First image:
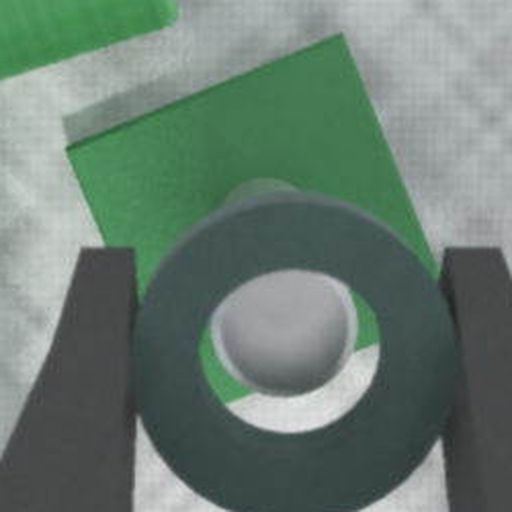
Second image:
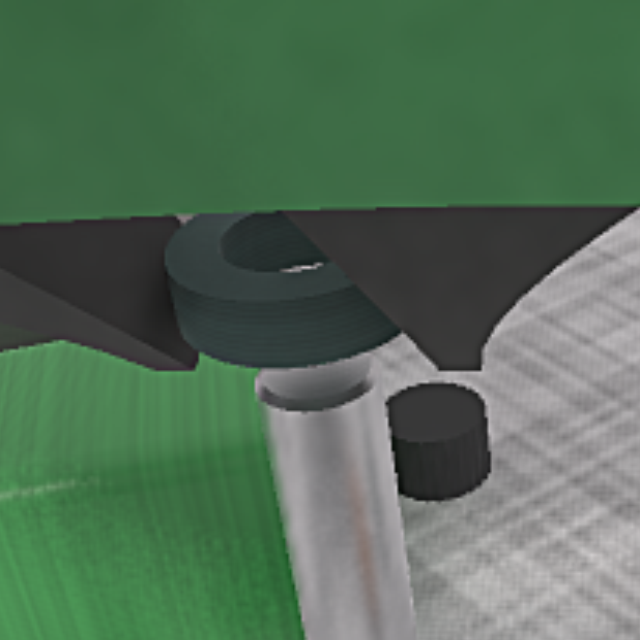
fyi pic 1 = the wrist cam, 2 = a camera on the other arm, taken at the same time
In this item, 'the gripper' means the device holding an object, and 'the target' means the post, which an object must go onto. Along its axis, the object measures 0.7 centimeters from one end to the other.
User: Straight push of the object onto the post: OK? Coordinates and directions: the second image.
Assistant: Yes. It's lined up and straight, so push it straight on.
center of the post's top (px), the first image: (284, 328)
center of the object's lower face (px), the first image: (289, 343)
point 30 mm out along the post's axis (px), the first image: (303, 426)
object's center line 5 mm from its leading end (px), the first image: (292, 358)
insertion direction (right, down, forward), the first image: [0.00, -0.09, 1.00]
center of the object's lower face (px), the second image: (306, 301)
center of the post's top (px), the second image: (316, 369)
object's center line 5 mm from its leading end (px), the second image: (298, 254)
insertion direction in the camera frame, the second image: [0.15, 0.77, 0.62]
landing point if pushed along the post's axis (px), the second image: (317, 367)
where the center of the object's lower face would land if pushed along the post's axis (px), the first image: (285, 324)
